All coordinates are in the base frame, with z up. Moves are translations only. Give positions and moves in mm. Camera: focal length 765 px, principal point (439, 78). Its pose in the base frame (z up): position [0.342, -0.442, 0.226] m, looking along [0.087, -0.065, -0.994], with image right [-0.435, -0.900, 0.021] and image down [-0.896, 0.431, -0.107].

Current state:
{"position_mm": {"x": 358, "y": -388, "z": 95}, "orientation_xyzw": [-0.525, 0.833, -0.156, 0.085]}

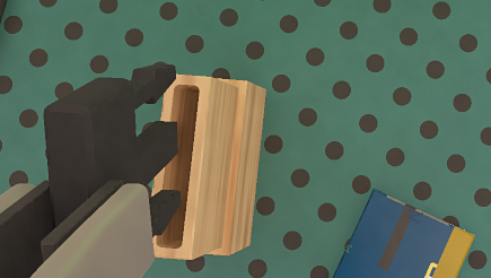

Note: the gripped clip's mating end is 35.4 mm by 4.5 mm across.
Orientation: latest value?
[-0.525, 0.833, -0.156, 0.085]
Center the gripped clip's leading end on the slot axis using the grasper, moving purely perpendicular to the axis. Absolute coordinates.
{"x": 352, "y": -385, "z": 95}
